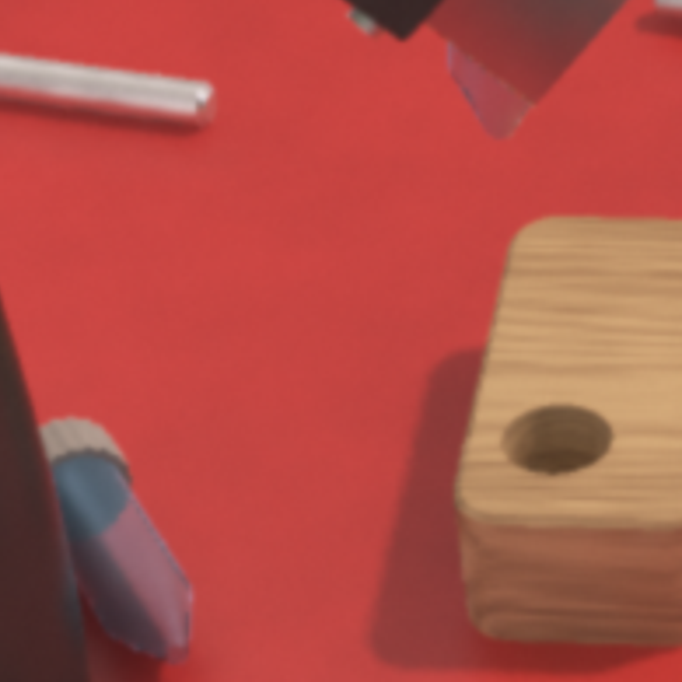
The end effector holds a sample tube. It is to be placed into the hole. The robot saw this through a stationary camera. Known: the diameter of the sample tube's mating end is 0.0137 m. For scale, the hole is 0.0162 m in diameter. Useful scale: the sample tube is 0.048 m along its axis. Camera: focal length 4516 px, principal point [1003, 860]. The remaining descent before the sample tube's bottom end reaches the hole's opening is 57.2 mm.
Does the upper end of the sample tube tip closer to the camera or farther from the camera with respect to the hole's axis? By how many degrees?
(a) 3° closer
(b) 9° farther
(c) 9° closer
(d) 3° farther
c
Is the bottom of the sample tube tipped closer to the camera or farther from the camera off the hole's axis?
Farther
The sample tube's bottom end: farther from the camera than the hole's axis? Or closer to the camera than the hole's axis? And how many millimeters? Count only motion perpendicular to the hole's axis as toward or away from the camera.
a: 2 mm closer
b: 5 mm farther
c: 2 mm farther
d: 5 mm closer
d
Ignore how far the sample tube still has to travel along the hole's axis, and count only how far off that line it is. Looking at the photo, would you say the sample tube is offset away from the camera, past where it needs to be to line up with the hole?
No
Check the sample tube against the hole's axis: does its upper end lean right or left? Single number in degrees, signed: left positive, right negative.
-5
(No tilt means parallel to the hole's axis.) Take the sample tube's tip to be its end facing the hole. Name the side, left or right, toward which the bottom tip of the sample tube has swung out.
left
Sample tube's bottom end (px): [499, 131]
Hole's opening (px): [556, 439]
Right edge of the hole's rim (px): [612, 433]
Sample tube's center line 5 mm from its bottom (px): [499, 103]
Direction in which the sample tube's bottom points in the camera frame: [-0.09, 0.60, 0.79]
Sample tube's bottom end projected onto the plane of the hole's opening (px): [534, 461]
